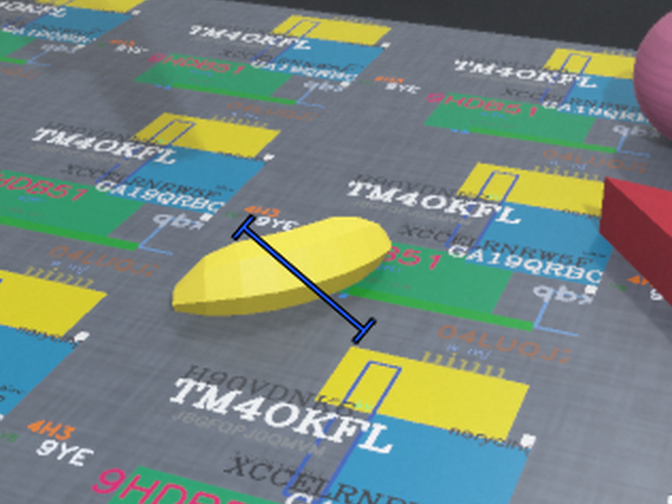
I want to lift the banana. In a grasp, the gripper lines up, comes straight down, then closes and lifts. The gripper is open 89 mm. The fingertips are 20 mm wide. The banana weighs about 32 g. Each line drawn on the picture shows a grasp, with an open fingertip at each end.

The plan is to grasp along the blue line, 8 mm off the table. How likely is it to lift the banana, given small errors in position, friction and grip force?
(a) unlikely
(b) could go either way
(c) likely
c
